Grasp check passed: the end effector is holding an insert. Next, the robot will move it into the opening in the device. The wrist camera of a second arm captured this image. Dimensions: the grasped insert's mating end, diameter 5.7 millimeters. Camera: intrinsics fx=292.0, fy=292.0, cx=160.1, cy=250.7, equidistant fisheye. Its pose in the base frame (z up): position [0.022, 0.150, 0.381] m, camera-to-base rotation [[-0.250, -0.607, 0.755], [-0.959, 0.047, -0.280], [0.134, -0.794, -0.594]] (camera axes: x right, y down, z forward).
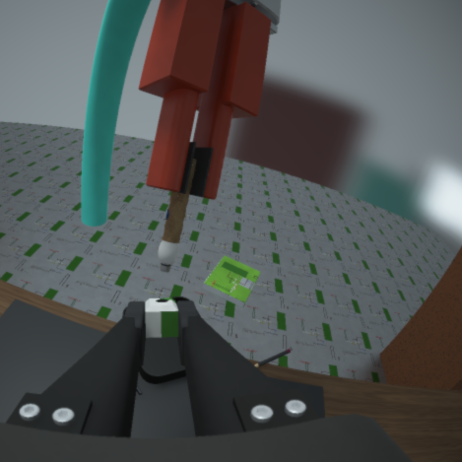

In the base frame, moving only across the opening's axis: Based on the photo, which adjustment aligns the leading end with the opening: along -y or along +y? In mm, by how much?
+y, 4.5 mm
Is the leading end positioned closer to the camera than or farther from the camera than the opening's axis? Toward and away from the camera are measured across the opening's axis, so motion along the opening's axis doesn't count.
Farther
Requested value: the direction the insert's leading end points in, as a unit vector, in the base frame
[-0.37, 0.17, -0.91]
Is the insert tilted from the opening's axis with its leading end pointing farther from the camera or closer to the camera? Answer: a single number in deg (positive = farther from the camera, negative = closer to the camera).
6
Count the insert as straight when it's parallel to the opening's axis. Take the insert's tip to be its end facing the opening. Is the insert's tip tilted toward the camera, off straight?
No.
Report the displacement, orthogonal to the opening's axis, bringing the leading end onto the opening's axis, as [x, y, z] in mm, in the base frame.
[-8.0, 4.5, 4.8]
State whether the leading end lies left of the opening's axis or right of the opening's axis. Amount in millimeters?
Right, 1.6 mm
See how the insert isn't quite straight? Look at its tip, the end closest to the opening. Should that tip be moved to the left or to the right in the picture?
Right
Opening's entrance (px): (162,300)
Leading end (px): (164,270)
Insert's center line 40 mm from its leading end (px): (179,197)
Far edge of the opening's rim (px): (162,299)
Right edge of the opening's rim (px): (168,300)
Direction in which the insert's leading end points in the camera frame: [-0.19, 0.96, 0.22]
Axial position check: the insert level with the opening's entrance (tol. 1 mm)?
No
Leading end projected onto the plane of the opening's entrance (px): (165,295)
